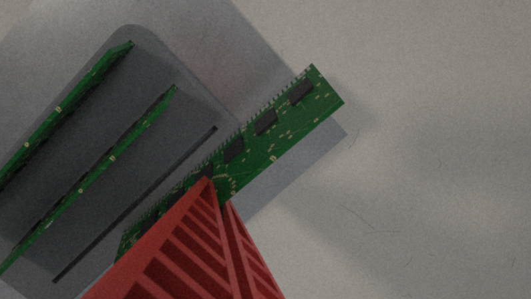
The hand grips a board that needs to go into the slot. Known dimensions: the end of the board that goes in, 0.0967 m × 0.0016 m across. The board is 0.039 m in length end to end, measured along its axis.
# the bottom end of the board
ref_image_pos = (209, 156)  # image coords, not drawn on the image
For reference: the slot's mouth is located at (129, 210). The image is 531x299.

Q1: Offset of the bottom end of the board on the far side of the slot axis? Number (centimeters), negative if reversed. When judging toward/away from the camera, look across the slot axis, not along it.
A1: -3.2
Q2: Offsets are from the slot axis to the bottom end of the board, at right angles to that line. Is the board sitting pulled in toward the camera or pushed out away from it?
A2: Pulled in toward the camera, 32 mm.
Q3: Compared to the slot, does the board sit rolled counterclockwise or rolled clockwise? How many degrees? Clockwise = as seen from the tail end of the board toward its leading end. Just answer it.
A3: 0°
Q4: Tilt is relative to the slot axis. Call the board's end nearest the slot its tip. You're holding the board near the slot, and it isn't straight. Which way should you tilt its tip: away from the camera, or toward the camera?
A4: away
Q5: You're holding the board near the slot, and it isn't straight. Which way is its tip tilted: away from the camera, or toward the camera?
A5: toward
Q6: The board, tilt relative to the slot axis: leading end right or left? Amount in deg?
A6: left, 2°
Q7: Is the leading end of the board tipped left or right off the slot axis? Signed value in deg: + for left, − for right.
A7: 2
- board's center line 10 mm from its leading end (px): (209, 168)
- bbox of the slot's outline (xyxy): [54, 129, 214, 281]
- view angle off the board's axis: 25°
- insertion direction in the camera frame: [0.01, -0.36, 0.93]
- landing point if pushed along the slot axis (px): (210, 153)
